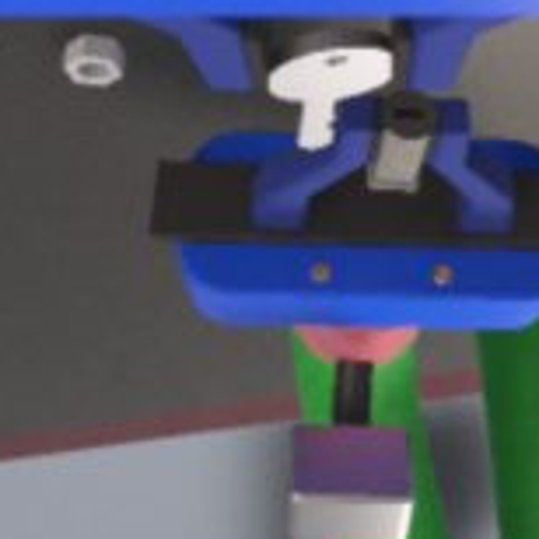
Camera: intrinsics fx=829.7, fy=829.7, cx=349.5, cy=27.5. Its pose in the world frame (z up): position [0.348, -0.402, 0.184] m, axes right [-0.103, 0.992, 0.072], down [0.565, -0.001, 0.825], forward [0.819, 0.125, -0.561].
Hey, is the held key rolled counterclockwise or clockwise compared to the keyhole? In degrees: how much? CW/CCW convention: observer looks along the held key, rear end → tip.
Unclear from this view: probably between 10° clockwise and 20° counterclockwise. I'd look again from closer, or from another side.

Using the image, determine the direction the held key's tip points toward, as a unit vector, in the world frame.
[0.99, 0.00, -0.16]

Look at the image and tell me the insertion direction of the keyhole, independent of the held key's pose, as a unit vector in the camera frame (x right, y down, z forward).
[-0.07, 0.56, 0.83]

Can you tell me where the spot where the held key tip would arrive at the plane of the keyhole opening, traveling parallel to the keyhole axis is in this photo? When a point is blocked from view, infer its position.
x=312, y=161

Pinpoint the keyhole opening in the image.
x=409, y=114

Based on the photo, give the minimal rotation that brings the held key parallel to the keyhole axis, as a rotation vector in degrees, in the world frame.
[0, -8, 2]

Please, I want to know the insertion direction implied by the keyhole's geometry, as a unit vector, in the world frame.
[1.00, 0.03, -0.01]

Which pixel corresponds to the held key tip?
x=314, y=142

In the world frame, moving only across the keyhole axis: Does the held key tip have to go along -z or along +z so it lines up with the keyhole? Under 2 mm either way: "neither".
-z

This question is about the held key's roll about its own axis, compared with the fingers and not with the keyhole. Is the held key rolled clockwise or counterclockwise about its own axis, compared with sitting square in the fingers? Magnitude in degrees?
Can't tell exactly from this view: somewhere between 13° clockwise and 17° counterclockwise. A closer look or another angle would help.

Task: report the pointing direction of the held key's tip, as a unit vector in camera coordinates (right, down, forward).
[-0.11, 0.43, 0.90]

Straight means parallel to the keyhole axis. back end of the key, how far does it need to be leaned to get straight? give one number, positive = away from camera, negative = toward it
+8°

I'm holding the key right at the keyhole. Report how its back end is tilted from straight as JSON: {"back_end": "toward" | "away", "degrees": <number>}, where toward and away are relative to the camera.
{"back_end": "toward", "degrees": 8}

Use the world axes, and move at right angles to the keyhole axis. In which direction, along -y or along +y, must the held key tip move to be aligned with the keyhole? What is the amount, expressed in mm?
+y, 22 mm

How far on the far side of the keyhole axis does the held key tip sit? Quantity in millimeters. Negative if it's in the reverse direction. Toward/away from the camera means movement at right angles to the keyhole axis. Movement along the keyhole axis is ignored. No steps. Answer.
-16

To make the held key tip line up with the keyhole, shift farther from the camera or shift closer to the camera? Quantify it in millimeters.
farther, 16 mm

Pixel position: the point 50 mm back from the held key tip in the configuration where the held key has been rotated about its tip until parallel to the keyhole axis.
x=325, y=0

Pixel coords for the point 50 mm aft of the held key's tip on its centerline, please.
x=337, y=41
